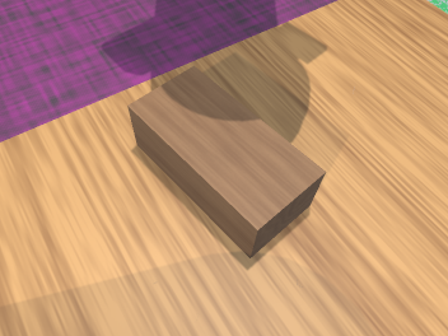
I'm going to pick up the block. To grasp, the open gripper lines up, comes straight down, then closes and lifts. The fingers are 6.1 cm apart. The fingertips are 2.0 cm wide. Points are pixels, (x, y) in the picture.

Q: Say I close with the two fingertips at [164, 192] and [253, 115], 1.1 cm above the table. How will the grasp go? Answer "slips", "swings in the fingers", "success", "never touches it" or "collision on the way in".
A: success
